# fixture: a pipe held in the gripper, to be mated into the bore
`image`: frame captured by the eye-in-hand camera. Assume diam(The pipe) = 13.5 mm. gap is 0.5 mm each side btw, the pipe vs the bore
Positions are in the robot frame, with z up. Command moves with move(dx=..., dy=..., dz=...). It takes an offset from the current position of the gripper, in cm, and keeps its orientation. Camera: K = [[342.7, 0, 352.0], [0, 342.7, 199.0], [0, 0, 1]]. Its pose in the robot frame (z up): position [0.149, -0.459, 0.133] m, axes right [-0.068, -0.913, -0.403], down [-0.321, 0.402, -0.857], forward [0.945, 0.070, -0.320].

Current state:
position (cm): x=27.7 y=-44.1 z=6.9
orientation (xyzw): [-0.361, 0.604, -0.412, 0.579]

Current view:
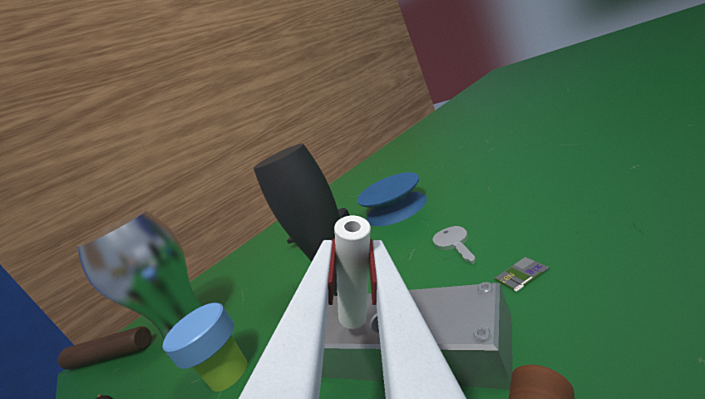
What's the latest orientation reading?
[-0.361, 0.604, -0.412, 0.579]
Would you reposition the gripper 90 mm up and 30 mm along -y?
move(dx=0.0, dy=-3.0, dz=9.0)
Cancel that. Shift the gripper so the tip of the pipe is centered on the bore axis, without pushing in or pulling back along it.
move(dx=0.0, dy=-1.3, dz=0.0)
